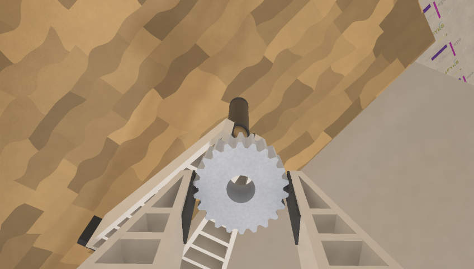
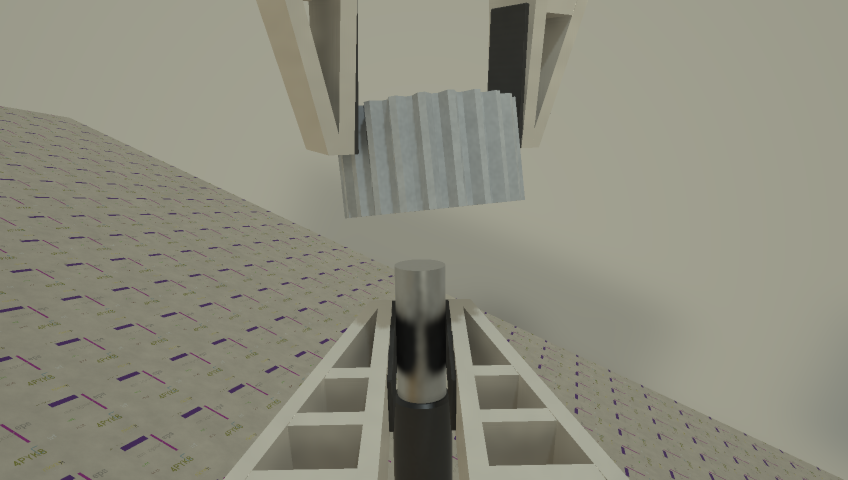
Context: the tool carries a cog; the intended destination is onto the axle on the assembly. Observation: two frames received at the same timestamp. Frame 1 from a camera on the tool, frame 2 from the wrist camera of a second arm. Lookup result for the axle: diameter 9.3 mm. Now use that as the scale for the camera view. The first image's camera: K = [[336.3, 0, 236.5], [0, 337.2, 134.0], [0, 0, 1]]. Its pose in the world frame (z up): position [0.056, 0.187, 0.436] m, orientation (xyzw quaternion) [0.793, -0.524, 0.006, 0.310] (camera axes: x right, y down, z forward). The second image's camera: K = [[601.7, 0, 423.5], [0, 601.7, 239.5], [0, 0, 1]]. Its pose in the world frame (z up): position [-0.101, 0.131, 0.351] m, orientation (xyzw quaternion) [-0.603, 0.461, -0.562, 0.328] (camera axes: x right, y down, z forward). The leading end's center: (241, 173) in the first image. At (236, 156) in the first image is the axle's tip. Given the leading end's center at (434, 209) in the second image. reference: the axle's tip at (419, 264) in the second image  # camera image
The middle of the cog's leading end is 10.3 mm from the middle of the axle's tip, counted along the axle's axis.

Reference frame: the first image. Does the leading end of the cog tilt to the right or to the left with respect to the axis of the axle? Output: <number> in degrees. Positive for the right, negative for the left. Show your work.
Leading end at (241, 173)
10 mm back along its center line: (241, 181)
If it were straight, that would be at (241, 186)
The difference has a component of 0.3 px to the left
At about 2.84 px/mm, that's 0.3 / 2.84 = 0.1 mm
Its rear end leans asin(0.1 / 10) = 1° that way, so its leading end points to the right
Answer: 1

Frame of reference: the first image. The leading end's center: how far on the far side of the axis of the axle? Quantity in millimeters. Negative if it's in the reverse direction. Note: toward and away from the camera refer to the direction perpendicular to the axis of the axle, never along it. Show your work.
The first image: leading end at (241, 173), axle at (236, 156)
The second image: leading end at (434, 209), axle at (419, 264)
Let g be the gap along the axis, d the offset away from the first image's camera, and s the offset to the right in the first image
s ≈ 1.9 mm
In the first image it looks 6.3 mm out along the axis: 0.41 g + 0.91 d - 0.02 s = 6.3
In the second image it looks 9.8 mm out along the axis: 0.97 g - 0.2 d + 0.11 s = 9.8
Solving: g = 10.4 mm, d = 2.3 mm
Answer: 2.3

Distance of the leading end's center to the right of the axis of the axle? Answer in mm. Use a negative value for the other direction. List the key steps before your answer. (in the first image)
Leading end at (241, 173), axle at (236, 156)
Gap along the axis ≈ 10.3 mm
Pushed straight on, it lands at (241, 161)
Its miss has a component of 4.7 px to the right
Scale that way ≈ 2.45 px/mm
Offset = 4.7 / 2.45 = 1.9 mm
Answer: 1.9

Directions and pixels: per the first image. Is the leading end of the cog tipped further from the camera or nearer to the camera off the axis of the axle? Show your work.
Leading end at (241, 173)
10 mm back along its center line: (241, 181)
If it were straight, that would be at (241, 186)
The difference has a component of 4.2 px nearer to the camera
At about 2.53 px/mm, that's 4.2 / 2.53 = 1.7 mm
Its rear end leans asin(1.7 / 10) = 10° that way, so its leading end points further from the camera
Answer: further
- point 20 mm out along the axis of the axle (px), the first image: (236, 179)
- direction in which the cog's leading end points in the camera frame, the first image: [0.02, -0.19, 0.98]
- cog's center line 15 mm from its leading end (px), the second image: (426, 124)
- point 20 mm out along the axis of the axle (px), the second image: (417, 154)
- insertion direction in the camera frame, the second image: [0.02, 0.98, 0.19]
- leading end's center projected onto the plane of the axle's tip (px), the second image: (435, 266)

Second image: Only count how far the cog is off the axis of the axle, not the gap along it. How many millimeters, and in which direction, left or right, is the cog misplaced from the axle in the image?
2.8 mm, right

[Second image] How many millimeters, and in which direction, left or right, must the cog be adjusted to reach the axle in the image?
2.8 mm, left

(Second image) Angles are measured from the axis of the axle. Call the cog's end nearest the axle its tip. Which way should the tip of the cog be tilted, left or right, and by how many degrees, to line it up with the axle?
Left, 5 degrees

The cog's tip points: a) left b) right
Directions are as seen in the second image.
b
